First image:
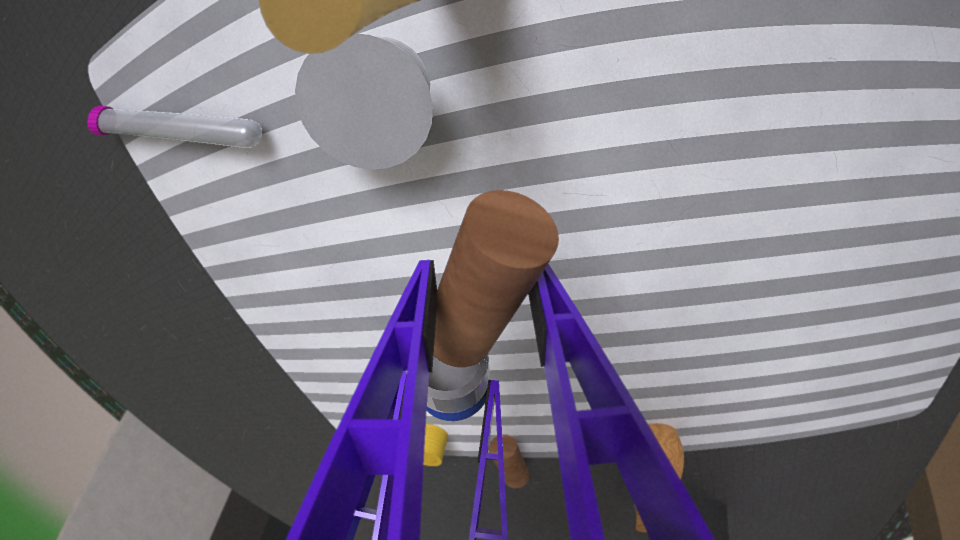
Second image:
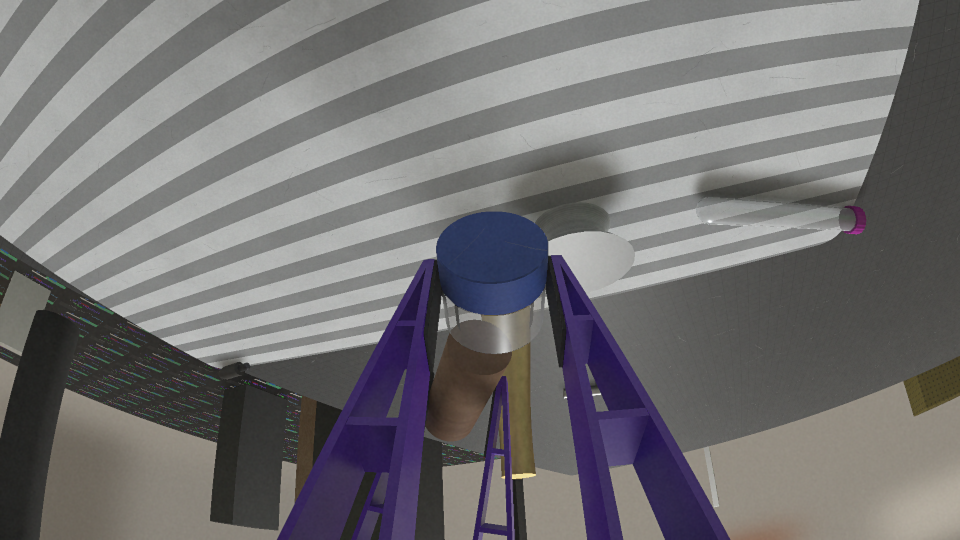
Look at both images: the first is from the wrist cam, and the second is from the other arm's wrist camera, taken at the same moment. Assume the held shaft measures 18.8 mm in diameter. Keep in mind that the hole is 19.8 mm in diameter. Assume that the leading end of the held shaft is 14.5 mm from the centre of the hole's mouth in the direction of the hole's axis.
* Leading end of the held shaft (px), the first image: [458, 335]
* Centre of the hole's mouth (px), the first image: [446, 359]
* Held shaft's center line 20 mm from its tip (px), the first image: [477, 298]
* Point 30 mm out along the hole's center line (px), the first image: [434, 311]
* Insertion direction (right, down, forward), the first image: [0.03, 0.55, 0.83]
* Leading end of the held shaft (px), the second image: [480, 346]
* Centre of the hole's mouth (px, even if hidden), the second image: [494, 315]
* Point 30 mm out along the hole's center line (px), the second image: [496, 381]
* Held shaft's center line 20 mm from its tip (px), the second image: [464, 381]
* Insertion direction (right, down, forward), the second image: [-0.04, -0.73, -0.68]
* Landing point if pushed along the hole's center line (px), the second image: [477, 311]
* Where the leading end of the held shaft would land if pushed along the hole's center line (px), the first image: [461, 356]
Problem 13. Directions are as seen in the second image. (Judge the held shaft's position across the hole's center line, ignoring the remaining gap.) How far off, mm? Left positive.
4.3 mm
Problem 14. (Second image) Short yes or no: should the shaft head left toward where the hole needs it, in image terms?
No
